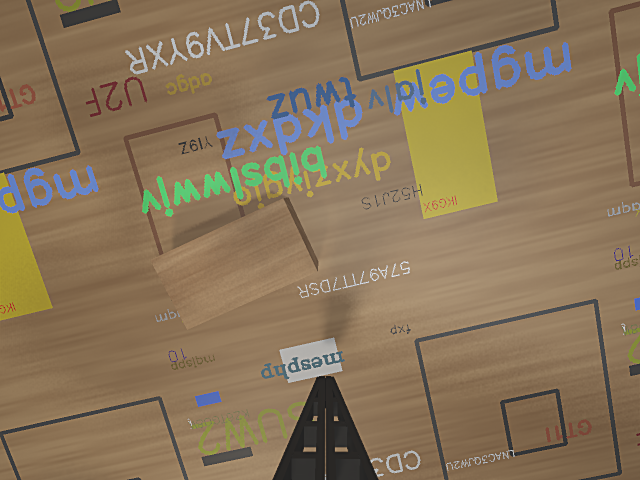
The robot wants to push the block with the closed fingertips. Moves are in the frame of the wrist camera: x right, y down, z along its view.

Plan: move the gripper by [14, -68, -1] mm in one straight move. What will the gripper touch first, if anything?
Nothing

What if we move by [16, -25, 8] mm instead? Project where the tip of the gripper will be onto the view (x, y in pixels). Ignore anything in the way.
[357, 321]
